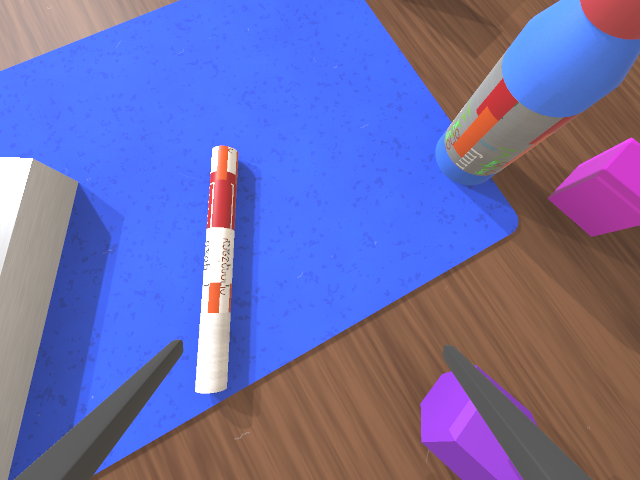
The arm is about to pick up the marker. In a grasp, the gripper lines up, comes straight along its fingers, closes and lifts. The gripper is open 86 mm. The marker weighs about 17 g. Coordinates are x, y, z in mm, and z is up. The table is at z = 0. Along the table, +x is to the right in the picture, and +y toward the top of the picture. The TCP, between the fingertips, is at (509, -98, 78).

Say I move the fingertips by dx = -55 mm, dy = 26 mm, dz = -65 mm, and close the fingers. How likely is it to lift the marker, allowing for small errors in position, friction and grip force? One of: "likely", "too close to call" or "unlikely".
too close to call
